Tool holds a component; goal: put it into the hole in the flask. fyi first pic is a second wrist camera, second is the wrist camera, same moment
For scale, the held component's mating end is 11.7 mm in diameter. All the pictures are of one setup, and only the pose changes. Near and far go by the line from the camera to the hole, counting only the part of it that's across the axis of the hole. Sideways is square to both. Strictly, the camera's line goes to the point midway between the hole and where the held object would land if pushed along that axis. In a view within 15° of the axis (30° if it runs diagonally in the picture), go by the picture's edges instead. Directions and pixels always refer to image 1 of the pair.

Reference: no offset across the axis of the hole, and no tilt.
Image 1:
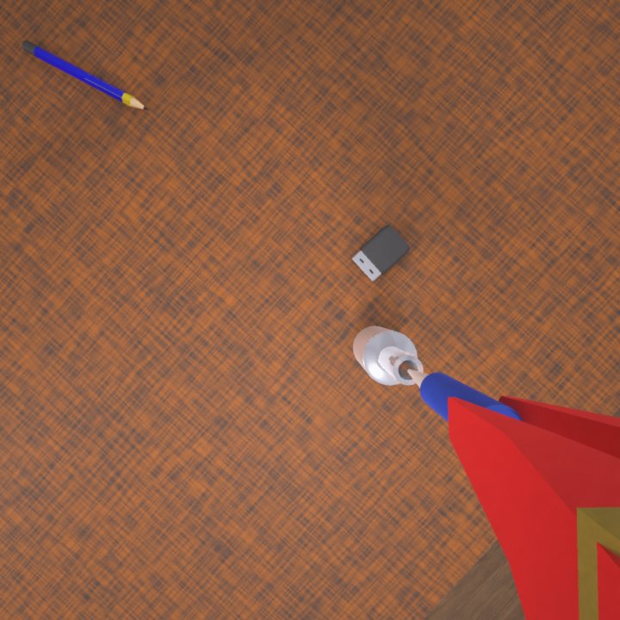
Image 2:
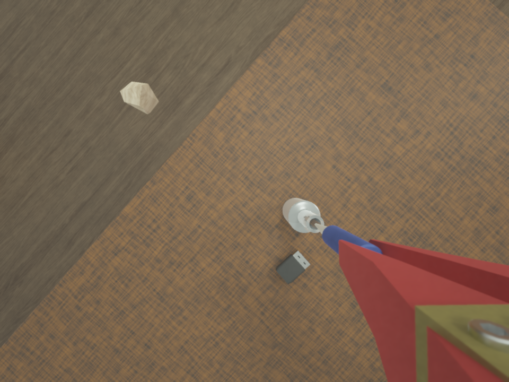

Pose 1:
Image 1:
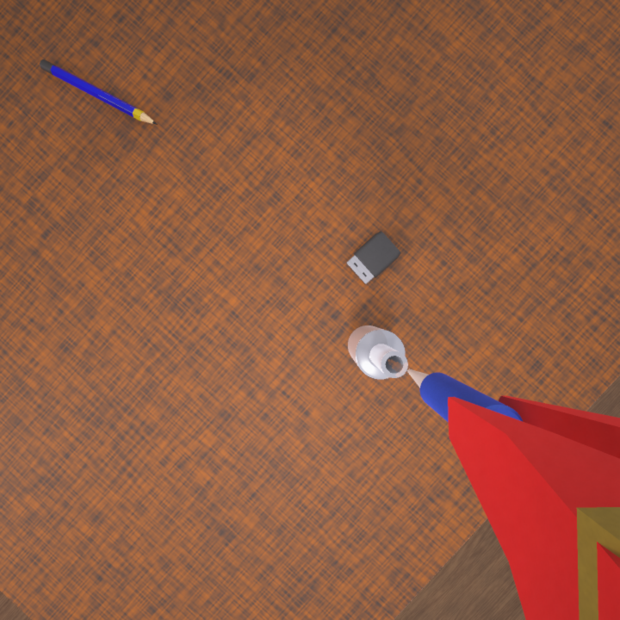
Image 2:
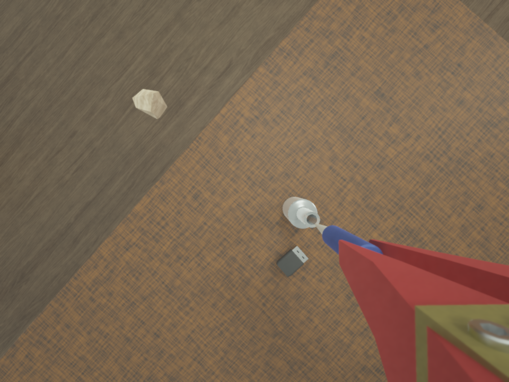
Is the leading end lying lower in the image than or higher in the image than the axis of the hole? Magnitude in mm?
Higher, 1 mm

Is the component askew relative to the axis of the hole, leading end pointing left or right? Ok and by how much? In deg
0 degrees

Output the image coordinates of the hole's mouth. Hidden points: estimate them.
[394, 364]

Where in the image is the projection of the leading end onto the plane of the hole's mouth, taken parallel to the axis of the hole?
[398, 363]

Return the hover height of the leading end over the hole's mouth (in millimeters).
28 mm

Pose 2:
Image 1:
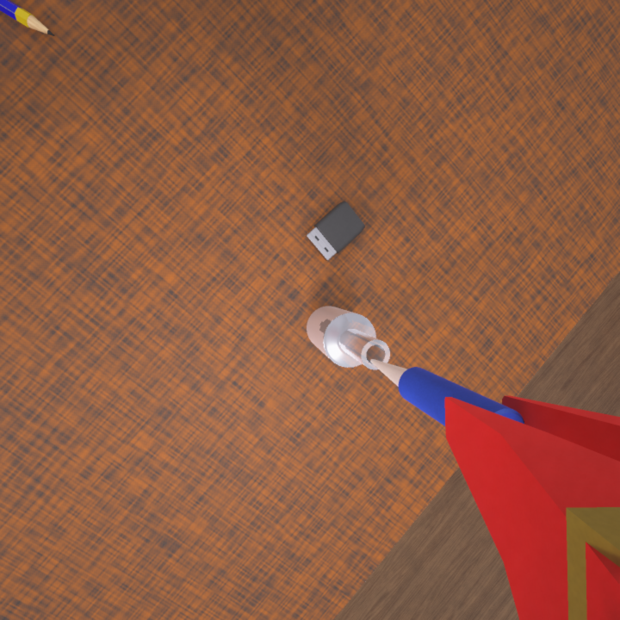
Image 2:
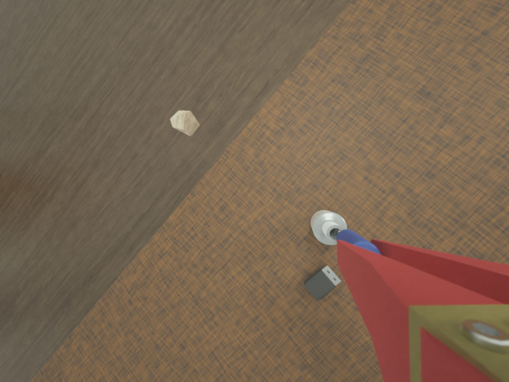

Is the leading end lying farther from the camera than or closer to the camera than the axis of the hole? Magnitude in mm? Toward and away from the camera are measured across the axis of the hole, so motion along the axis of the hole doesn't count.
Closer, 1 mm

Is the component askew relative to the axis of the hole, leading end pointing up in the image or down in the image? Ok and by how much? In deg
Down, 1 degree

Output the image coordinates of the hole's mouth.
[375, 354]

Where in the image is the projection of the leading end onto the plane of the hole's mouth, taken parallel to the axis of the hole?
[370, 359]

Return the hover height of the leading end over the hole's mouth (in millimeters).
3 mm

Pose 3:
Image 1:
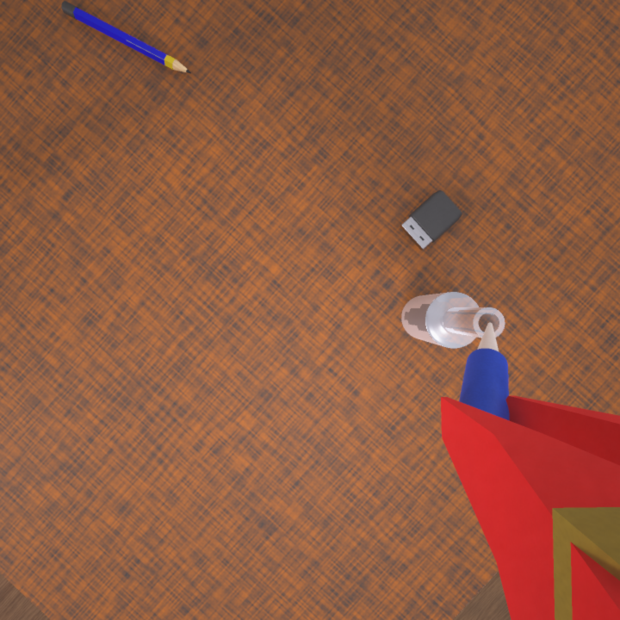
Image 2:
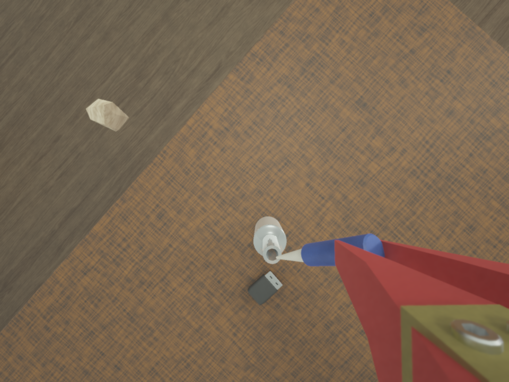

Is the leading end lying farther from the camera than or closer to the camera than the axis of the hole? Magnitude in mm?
Closer, 4 mm

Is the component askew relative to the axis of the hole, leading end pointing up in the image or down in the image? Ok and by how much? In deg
Up, 22 degrees

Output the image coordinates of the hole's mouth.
[488, 323]

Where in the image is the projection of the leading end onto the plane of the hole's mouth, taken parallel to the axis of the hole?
[481, 323]

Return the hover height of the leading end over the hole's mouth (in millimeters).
9 mm
